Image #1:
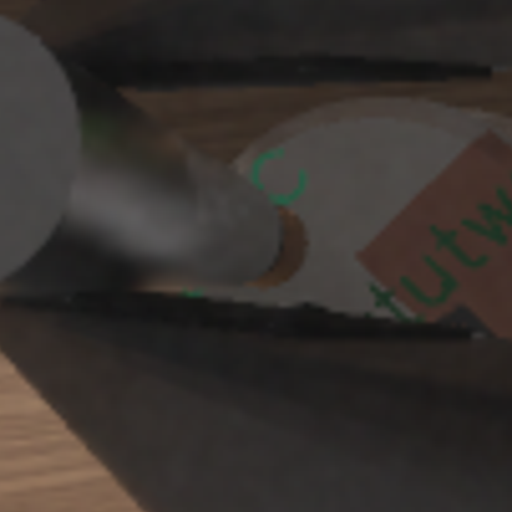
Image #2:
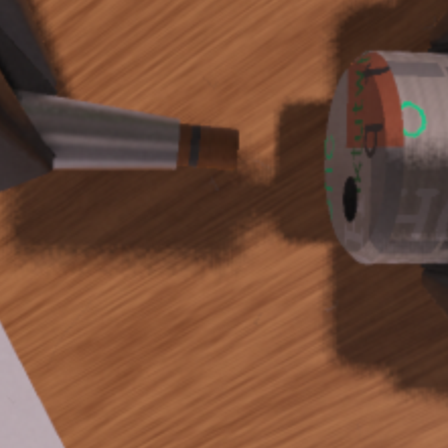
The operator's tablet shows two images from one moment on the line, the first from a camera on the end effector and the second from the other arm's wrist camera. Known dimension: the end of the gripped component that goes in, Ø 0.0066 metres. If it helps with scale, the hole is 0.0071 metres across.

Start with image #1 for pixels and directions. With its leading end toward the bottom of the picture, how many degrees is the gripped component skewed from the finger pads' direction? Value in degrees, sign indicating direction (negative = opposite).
5.6

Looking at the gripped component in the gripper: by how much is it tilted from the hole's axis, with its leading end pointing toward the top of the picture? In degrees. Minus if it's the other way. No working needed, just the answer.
-5.5

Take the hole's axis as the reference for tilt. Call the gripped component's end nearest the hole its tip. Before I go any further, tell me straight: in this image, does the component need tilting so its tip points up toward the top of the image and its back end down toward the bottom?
Yes

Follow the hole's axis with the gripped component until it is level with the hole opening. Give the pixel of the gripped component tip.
(333, 243)

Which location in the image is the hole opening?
(306, 346)

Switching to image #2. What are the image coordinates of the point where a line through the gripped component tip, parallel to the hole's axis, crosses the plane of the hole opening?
(342, 151)

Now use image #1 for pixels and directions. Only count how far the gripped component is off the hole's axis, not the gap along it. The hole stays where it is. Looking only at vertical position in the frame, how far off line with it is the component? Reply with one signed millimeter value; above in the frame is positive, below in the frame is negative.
+8.4 mm

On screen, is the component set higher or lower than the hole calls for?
higher

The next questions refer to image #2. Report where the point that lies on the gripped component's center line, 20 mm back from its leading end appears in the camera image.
(109, 137)

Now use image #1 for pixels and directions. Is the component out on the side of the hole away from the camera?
No

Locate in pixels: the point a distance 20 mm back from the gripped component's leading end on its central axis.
(174, 219)

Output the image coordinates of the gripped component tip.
(265, 245)

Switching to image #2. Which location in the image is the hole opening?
(350, 199)

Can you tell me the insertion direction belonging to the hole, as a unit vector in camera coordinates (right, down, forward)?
[0.98, 0.00, 0.18]

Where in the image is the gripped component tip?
(236, 149)

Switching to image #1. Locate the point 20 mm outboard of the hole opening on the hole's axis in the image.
(226, 359)

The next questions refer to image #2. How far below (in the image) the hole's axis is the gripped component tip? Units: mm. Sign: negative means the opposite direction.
-7.7
